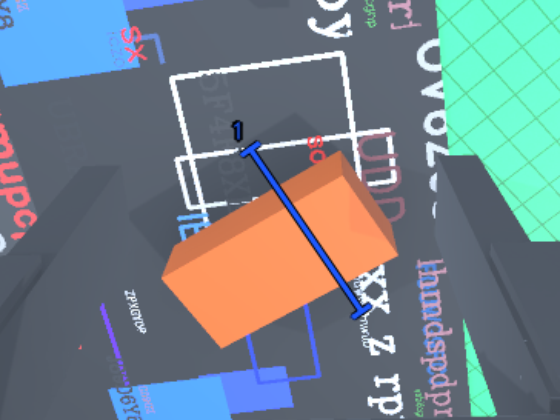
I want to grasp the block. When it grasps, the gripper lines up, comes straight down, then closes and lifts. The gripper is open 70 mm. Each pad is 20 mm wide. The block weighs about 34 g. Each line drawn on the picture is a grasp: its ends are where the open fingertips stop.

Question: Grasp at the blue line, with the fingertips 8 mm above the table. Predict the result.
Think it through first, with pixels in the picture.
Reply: Open fingertips: (250, 149) and (361, 311)
Way in: clear.
The fingers overlap it by 9 mm from their tips.
Width at the pads: 32 mm
Once gripped, the pads press on it head-on.
Weight: about 34 g
Center of mass: (280, 250), 11 mm horizontally from the middle of where it's gripped
The pads can hold that.
Answer: It's held firmly, and lifts cleanly.
